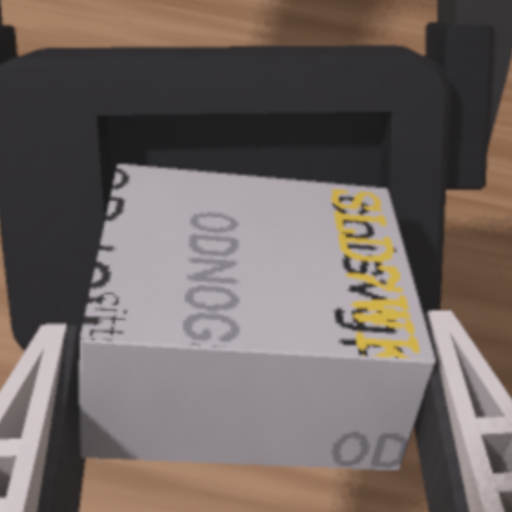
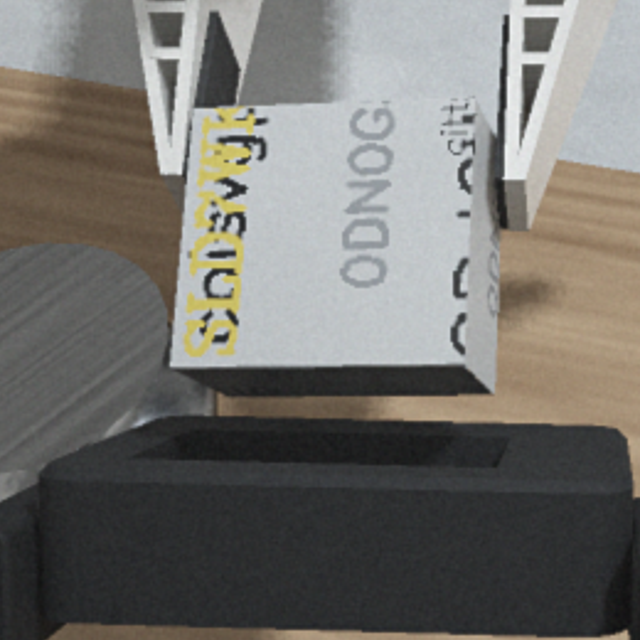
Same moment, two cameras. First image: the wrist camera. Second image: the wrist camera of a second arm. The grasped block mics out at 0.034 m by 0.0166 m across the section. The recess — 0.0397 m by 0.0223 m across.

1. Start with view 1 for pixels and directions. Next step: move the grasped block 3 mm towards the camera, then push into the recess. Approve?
No. Tilt the grasped block's rear end 18° towards the camera, pivoting on its leading end. Turn it 8° counterclockwise, as seen from its rear end. Then make that move, and guide it straight in.

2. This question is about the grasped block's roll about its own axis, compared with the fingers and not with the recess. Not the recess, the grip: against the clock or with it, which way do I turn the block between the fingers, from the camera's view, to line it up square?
against

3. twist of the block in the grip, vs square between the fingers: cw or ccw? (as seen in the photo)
cw
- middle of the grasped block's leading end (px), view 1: (248, 229)
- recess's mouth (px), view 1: (247, 193)
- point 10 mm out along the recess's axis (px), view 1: (248, 213)
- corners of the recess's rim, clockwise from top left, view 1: (96, 115), (391, 111), (387, 265), (108, 272)
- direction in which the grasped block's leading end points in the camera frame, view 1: [-0.08, -0.57, 0.82]
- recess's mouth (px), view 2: (332, 447)
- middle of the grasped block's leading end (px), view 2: (338, 382)
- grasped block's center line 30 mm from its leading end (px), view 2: (352, 142)
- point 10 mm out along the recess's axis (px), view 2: (332, 360)
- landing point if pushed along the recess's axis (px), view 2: (337, 443)
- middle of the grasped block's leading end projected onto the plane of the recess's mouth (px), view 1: (248, 214)
